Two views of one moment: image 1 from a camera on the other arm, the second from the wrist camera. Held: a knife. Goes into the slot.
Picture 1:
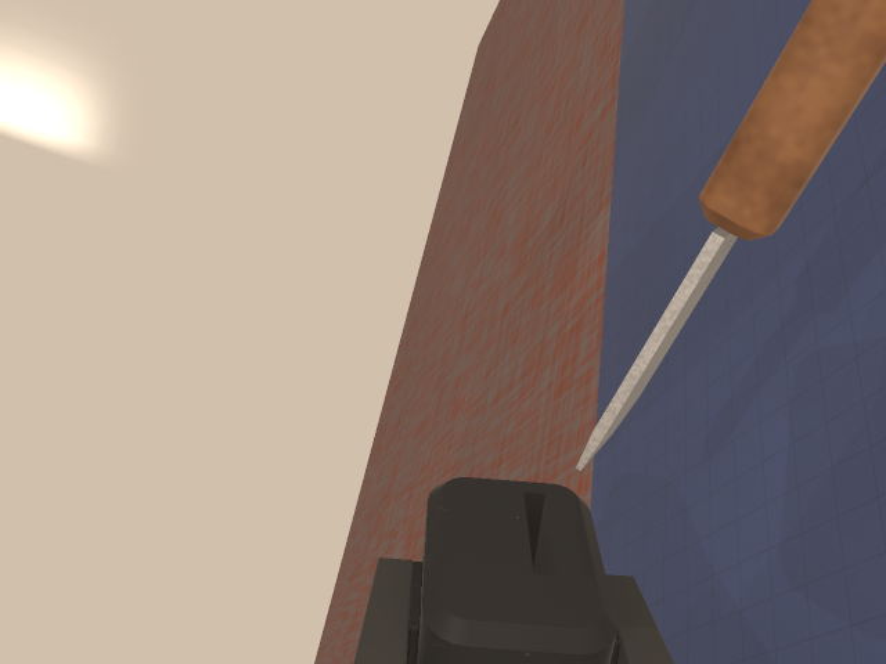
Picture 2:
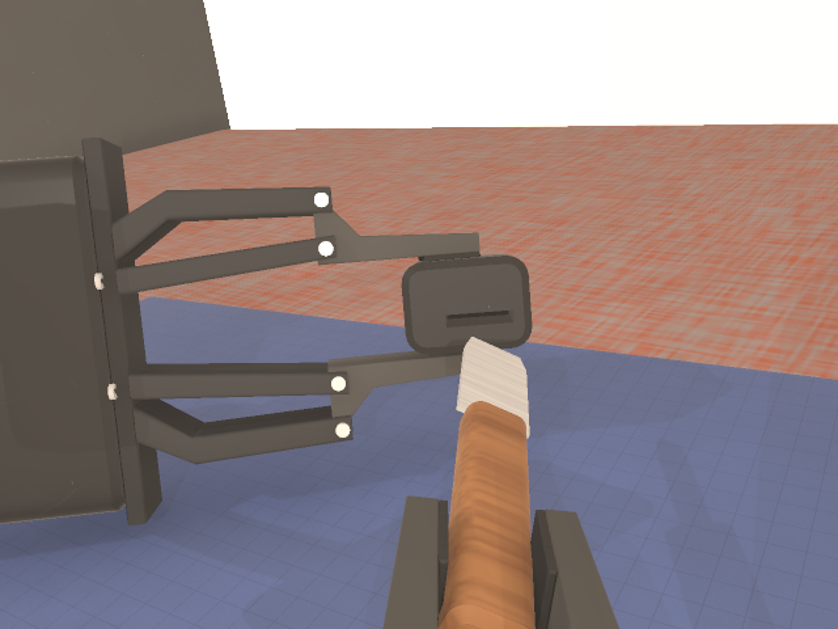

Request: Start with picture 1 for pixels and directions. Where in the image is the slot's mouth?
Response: (540, 531)
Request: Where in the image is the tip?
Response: (594, 450)
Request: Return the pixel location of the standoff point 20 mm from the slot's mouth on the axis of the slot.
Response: (556, 428)
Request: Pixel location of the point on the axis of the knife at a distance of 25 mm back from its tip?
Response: (670, 326)
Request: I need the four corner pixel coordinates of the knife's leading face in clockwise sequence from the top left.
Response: (607, 431), (612, 434), (580, 471), (575, 467)
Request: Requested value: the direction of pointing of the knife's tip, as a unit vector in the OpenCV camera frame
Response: [-0.36, 0.80, 0.47]
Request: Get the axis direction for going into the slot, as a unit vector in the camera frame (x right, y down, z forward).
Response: [-0.08, 0.90, 0.43]
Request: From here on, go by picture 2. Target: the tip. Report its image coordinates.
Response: (495, 348)
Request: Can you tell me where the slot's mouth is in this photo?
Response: (479, 318)
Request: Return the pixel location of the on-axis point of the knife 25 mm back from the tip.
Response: (494, 388)
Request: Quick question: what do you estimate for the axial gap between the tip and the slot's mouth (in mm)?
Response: 14.3
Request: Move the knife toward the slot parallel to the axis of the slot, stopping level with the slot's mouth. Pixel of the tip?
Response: (493, 341)
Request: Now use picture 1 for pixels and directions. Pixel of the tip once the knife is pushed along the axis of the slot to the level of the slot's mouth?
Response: (581, 520)
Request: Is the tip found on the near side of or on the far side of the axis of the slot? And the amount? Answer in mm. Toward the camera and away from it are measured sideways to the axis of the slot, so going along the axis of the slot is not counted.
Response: 5.2 mm to the far side
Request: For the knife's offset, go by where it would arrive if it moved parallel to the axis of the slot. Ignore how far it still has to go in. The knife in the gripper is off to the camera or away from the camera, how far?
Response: Away from the camera, 5.2 mm.
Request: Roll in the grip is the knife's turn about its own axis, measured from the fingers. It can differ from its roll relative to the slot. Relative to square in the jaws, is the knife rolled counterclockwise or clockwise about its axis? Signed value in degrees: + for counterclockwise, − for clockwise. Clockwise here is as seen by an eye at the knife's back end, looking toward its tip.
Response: -18
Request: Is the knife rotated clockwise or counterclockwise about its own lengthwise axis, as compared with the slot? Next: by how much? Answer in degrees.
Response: 30° clockwise
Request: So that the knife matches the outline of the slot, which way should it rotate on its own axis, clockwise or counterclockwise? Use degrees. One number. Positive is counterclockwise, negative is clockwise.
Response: 30
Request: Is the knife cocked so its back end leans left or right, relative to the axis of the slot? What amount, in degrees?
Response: 17° right
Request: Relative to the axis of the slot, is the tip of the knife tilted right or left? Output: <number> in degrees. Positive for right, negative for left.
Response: -17
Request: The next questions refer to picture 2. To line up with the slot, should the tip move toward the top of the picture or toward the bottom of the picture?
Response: up
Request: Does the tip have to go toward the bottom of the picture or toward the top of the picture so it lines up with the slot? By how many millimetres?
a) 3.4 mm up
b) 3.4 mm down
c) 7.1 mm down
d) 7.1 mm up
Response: d
